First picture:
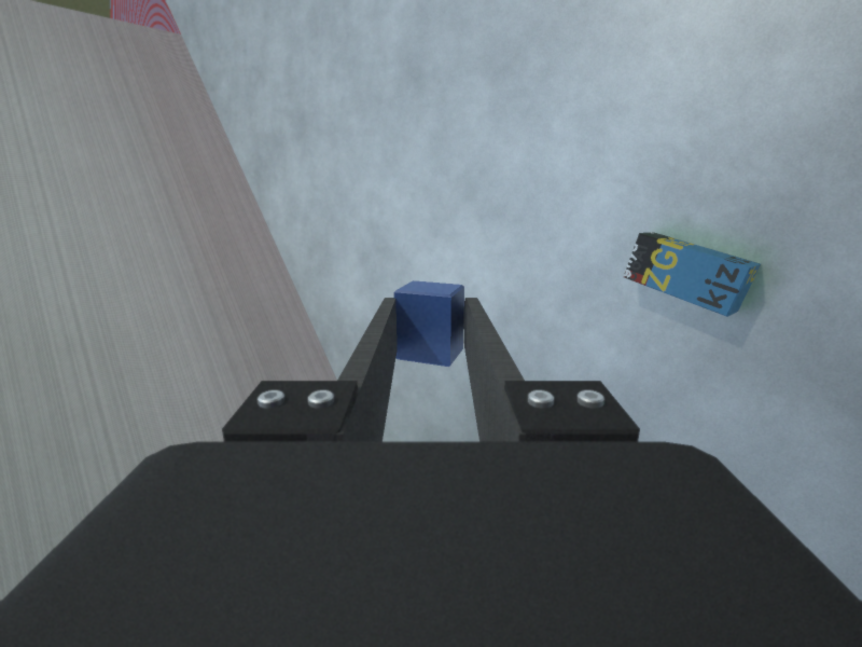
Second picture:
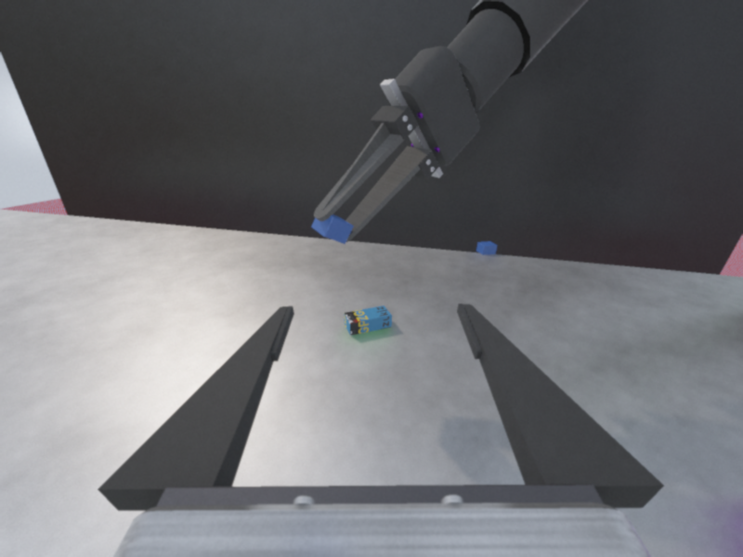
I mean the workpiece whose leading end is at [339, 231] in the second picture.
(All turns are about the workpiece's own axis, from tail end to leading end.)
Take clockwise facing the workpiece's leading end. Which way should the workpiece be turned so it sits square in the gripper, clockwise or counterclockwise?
Clockwise
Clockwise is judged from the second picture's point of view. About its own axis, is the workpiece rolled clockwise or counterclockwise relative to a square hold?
Counterclockwise
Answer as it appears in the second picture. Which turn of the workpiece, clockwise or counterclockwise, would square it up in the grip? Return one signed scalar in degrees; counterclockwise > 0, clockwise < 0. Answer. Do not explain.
-20
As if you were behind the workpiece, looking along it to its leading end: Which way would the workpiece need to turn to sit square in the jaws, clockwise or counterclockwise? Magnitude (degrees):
Counterclockwise, 20°
